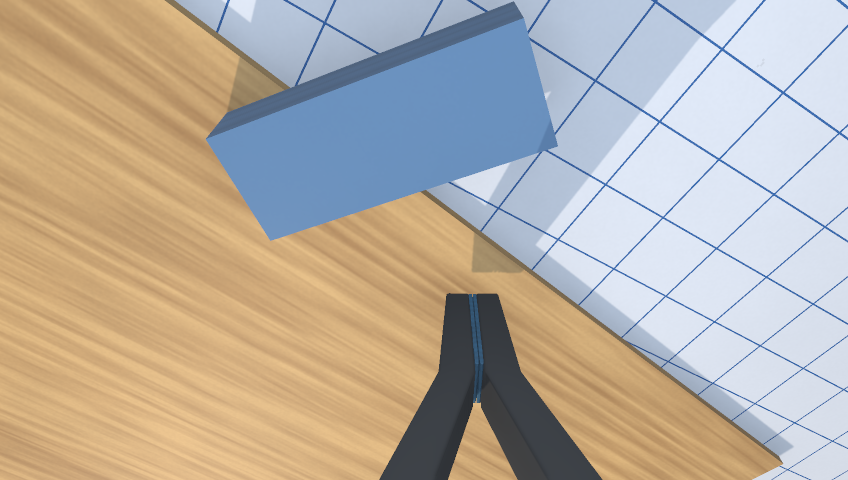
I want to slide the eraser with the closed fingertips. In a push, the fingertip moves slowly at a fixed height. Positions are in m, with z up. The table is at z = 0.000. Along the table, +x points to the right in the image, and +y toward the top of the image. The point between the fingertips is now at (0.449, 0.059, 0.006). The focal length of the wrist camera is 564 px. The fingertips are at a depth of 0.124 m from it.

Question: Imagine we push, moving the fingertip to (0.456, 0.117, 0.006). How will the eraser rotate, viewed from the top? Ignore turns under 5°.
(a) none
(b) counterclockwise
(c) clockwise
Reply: b

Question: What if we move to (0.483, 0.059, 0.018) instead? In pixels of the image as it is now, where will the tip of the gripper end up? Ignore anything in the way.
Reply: (645, 353)

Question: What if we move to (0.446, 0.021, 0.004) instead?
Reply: (453, 419)
